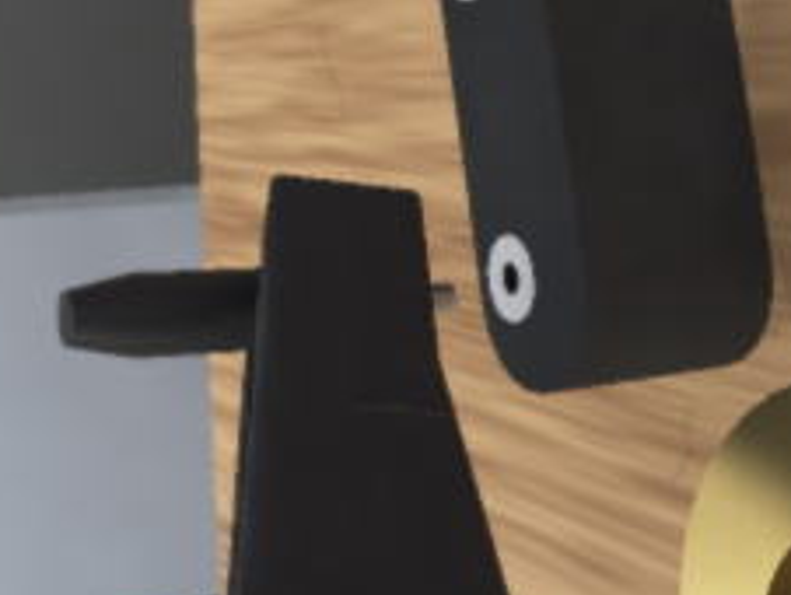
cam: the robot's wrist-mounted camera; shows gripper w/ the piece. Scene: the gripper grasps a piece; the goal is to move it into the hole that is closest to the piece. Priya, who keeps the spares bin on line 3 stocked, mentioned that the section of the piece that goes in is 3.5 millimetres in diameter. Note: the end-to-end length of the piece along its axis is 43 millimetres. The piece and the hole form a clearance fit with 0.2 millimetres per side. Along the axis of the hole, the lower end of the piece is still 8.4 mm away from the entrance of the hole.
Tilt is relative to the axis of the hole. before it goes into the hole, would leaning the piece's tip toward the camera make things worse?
no

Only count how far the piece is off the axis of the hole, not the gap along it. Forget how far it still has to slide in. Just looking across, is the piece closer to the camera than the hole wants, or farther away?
closer

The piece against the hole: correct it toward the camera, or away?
away

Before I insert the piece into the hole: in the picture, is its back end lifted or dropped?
Lifted

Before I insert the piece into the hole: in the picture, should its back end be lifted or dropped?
Dropped

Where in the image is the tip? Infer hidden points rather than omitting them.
[452, 297]

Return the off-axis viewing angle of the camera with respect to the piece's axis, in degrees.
60°

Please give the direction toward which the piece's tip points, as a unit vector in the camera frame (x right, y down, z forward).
[0.90, -0.03, 0.44]

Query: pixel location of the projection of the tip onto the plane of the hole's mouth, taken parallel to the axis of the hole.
[520, 290]

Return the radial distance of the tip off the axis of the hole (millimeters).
2 mm
